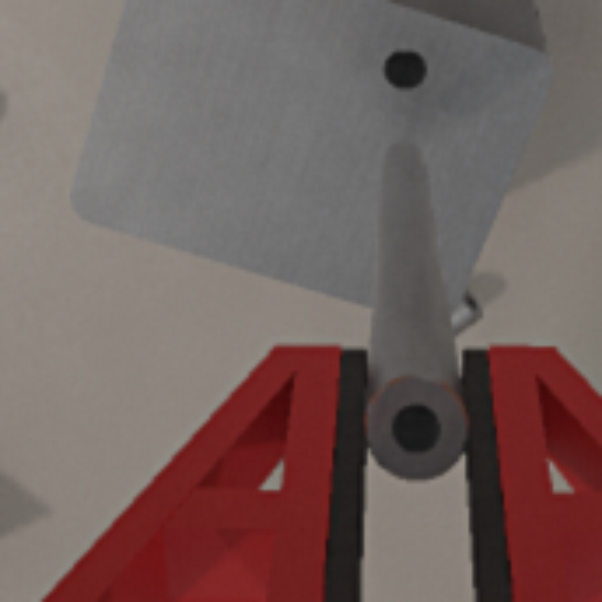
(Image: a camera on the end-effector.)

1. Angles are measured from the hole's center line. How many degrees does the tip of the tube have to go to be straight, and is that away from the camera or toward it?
21.5°, toward the camera
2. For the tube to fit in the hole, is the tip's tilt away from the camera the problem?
Yes
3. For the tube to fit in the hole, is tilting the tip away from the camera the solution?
No
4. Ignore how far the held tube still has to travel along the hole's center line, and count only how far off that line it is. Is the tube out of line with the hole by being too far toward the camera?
No
